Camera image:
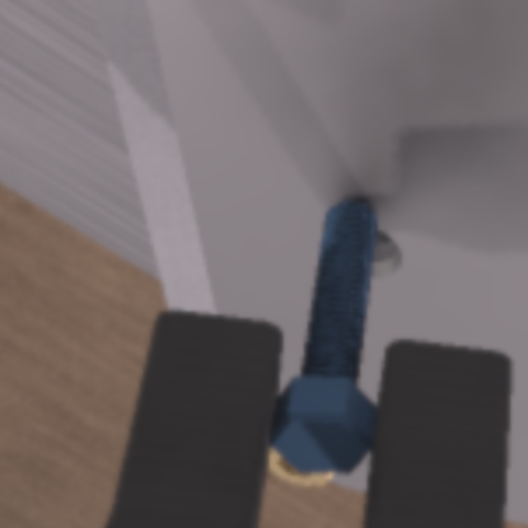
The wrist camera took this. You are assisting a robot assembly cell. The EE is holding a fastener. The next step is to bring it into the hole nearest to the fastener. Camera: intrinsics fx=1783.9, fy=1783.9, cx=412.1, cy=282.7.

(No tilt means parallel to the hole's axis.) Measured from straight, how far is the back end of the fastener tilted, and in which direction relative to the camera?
5°, toward the camera
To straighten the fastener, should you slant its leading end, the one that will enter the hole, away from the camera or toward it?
toward
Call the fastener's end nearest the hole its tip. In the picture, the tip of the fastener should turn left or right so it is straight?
right
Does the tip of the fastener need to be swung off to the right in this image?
Yes.
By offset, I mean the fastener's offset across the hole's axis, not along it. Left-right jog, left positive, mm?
-1.6 mm
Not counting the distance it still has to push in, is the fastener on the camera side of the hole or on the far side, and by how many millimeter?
On the camera side, 3.5 mm.
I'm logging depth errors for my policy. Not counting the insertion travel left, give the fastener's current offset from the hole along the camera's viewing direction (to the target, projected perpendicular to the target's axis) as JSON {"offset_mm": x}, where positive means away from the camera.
{"offset_mm": -3.5}
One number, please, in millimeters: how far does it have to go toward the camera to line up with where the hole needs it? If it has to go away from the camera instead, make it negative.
-3.5 mm
